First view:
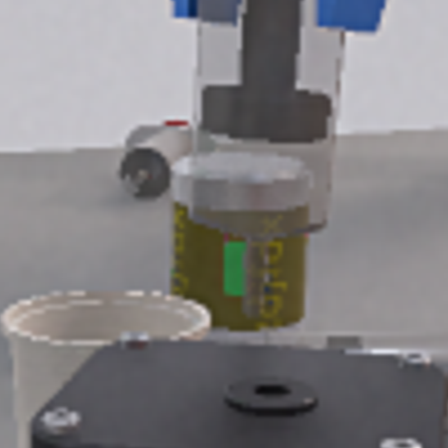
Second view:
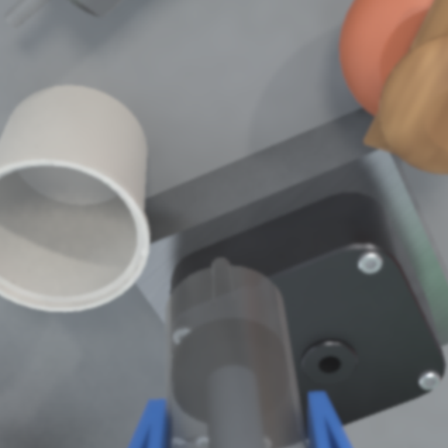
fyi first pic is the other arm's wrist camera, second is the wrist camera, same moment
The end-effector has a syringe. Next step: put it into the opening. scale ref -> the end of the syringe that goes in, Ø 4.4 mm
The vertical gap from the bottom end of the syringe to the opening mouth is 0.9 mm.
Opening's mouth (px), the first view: (271, 390)
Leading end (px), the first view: (251, 312)
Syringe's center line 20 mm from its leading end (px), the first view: (259, 193)
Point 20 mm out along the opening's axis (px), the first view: (276, 249)
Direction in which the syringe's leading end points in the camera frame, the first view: [-0.07, 0.93, 0.36]
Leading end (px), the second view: (220, 264)
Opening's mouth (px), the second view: (329, 364)
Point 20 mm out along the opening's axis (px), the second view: (338, 428)
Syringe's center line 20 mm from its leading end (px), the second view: (226, 326)
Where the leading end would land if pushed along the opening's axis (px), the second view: (220, 262)
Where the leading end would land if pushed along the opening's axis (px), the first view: (251, 317)

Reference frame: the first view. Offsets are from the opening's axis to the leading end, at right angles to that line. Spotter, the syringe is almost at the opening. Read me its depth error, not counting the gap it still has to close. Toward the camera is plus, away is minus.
-38.0 mm

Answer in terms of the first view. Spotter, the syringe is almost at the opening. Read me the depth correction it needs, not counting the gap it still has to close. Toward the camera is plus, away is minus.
+38.0 mm

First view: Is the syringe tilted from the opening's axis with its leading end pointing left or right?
Left

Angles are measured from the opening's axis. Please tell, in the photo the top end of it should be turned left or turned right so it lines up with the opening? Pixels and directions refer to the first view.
left

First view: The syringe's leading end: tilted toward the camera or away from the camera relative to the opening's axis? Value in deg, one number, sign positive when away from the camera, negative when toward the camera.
1

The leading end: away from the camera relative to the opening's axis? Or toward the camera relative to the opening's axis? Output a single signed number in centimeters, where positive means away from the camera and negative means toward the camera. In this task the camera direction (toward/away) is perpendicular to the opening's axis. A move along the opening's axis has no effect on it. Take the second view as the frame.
-3.14

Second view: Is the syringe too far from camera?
No
